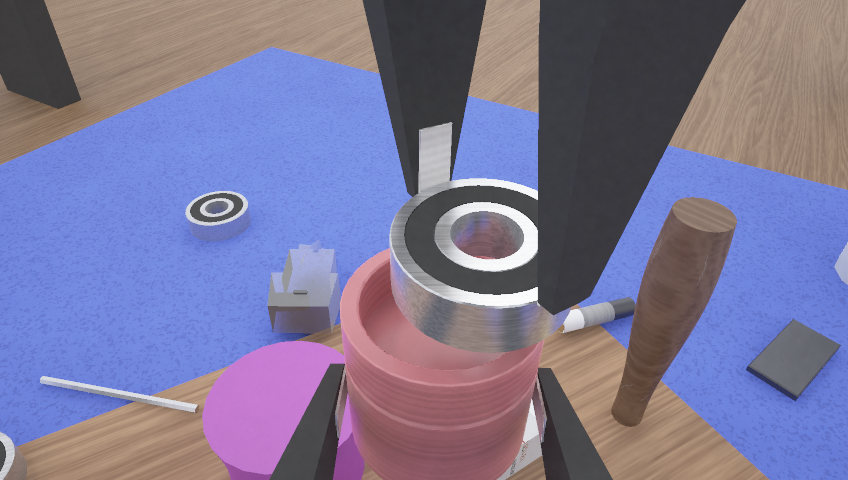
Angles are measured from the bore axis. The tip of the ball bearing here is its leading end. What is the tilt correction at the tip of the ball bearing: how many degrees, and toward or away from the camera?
3.3° toward the camera
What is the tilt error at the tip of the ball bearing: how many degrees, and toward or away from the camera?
3.3° away from the camera
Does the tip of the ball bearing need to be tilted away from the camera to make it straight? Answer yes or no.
no
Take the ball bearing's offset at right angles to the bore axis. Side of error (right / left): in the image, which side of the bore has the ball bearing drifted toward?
Right
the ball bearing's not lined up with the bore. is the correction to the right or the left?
to the left
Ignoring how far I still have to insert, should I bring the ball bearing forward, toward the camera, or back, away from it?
I should bring it back.
